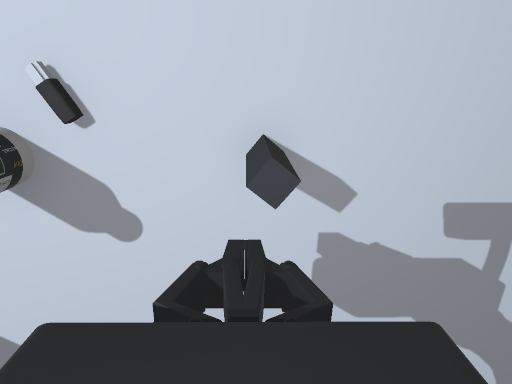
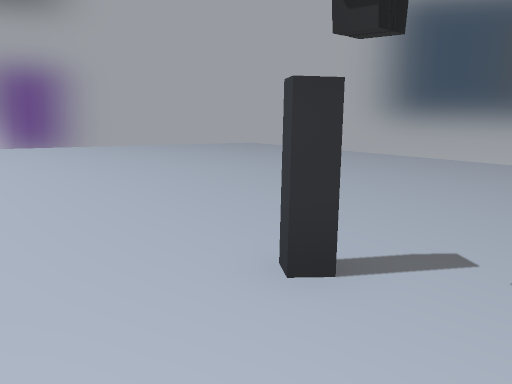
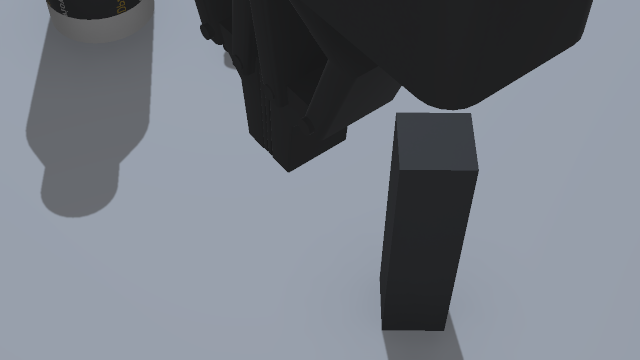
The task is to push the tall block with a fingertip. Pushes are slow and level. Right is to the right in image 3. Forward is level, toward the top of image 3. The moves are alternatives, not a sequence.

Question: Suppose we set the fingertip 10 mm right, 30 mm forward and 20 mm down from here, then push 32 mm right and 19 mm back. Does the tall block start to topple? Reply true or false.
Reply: true

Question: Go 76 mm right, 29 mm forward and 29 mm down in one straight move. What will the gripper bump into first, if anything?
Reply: The tall block

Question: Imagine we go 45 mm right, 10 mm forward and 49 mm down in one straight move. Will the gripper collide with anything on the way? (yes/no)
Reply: yes

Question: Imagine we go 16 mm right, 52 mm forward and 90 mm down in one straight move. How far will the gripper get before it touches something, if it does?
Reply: About 46 mm
